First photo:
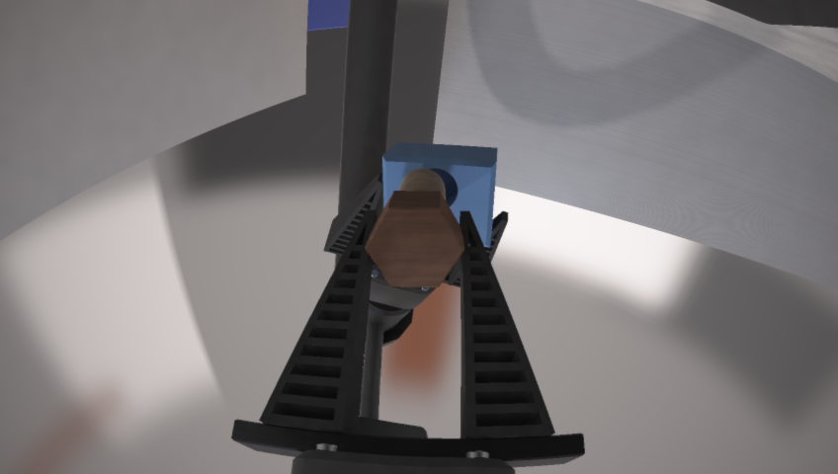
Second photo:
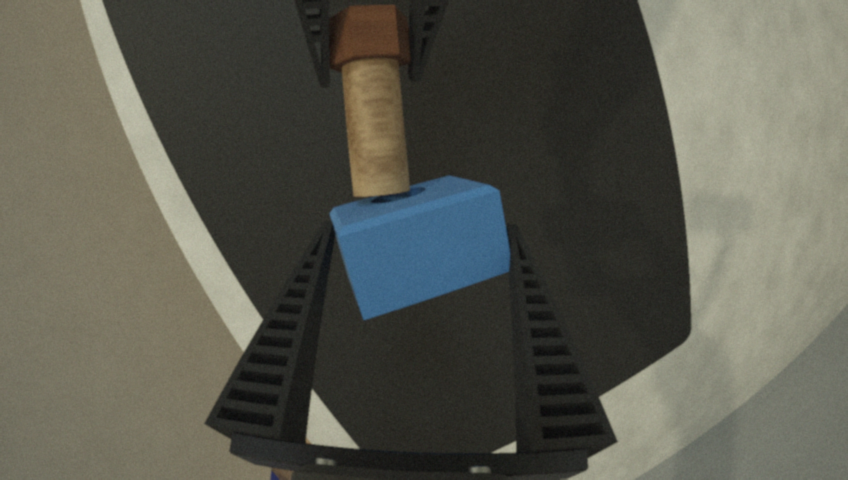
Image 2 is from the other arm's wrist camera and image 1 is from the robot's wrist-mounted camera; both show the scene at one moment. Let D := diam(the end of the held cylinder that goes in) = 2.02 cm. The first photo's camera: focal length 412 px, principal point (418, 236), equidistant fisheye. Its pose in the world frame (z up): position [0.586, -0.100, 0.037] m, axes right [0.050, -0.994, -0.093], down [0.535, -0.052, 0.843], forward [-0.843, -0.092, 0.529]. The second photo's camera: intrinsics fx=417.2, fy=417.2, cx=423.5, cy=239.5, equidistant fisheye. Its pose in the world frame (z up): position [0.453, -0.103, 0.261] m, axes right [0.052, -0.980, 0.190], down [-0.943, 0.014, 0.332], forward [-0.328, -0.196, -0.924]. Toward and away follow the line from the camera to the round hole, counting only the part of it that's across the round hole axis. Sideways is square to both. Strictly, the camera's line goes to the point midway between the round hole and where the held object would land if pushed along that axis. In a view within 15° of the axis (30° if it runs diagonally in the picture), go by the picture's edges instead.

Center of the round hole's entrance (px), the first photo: (435, 189)
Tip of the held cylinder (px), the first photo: (422, 190)
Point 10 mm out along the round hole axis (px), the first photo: (431, 197)
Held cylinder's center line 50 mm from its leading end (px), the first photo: (416, 231)
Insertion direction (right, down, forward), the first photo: [0.20, -0.43, 0.88]
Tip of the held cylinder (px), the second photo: (381, 192)
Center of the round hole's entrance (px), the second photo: (398, 195)
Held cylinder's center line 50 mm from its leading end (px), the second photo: (369, 55)
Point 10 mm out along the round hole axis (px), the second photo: (391, 168)
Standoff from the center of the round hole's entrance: 2.3 mm
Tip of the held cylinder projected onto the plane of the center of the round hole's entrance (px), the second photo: (383, 199)
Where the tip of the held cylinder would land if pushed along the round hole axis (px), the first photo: (423, 188)
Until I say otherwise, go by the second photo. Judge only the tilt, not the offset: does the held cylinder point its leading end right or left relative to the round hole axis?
Left
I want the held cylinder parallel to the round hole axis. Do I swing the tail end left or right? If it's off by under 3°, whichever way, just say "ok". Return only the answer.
Left
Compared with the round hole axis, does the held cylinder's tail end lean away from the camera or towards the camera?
Away
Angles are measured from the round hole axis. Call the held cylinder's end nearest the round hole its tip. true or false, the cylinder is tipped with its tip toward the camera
true
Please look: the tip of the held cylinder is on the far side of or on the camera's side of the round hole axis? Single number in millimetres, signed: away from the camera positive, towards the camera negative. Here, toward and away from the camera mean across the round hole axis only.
-0.7
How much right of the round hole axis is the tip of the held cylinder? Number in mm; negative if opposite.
-5.5
